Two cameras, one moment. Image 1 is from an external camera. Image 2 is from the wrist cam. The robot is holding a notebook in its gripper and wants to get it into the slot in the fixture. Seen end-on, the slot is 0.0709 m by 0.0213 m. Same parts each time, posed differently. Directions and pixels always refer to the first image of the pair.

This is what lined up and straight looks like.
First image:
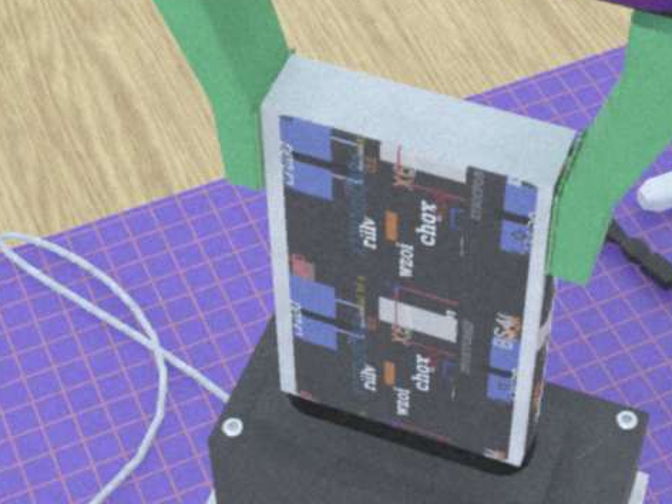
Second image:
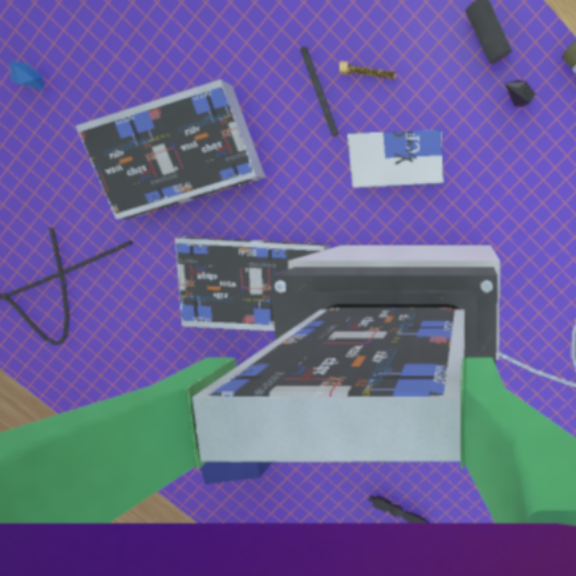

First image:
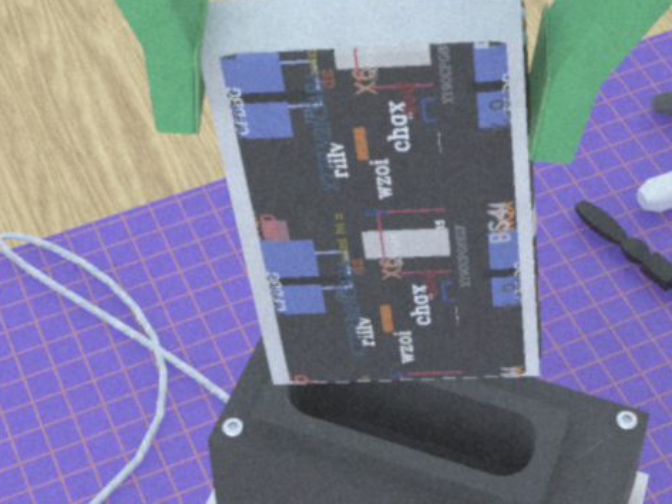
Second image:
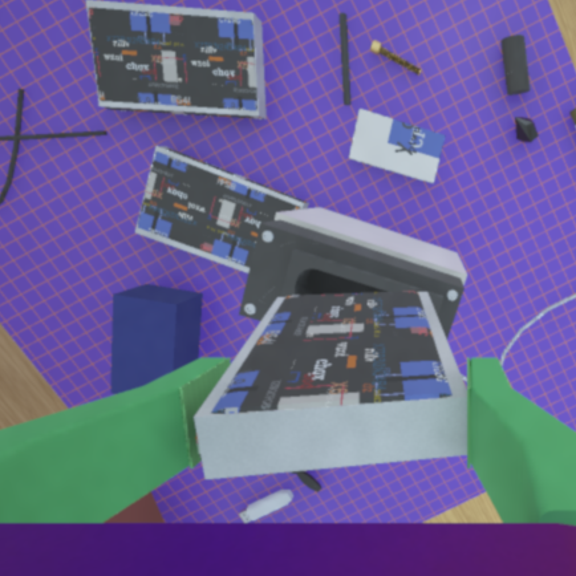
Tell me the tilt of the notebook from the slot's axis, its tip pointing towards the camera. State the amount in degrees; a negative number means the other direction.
4

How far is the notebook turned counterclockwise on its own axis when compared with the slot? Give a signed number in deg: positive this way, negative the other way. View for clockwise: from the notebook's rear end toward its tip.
19

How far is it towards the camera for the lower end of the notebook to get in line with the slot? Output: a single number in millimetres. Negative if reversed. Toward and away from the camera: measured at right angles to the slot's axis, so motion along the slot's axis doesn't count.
-2.4
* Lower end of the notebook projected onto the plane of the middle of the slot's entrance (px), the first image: (406, 420)

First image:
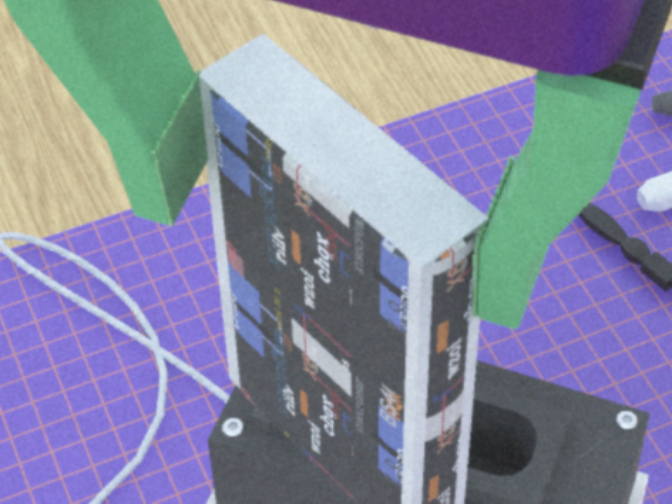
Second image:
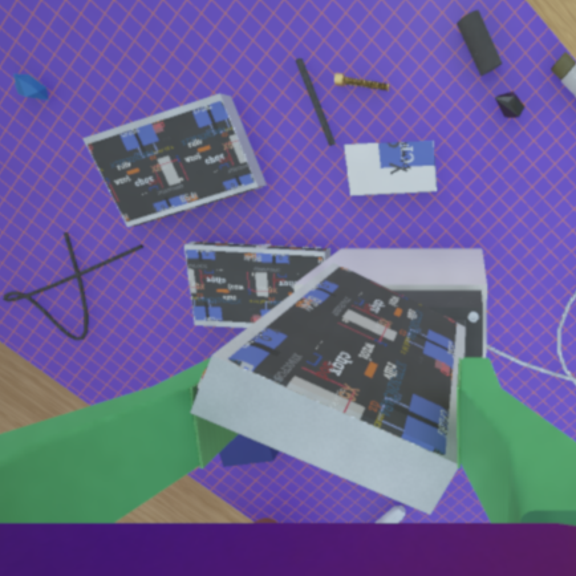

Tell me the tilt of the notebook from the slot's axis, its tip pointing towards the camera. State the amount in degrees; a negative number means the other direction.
-1

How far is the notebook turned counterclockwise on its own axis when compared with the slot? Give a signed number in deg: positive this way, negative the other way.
-27

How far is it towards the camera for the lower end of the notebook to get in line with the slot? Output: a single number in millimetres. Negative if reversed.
-28.3

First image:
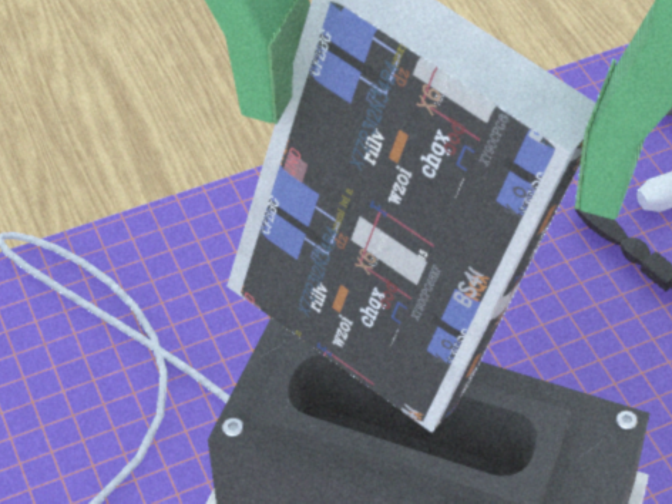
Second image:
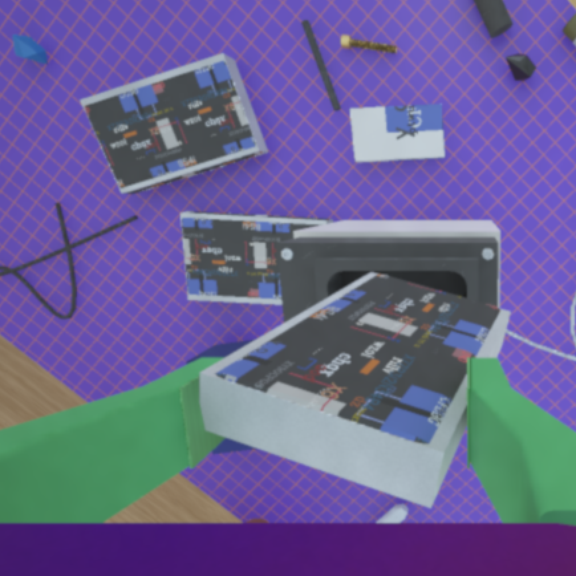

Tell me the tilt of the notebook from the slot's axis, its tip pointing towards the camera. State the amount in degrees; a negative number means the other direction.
0

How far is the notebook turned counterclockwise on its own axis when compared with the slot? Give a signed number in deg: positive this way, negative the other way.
-13

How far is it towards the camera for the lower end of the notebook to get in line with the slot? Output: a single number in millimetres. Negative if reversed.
11.2
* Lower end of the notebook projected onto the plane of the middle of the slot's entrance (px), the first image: (348, 379)
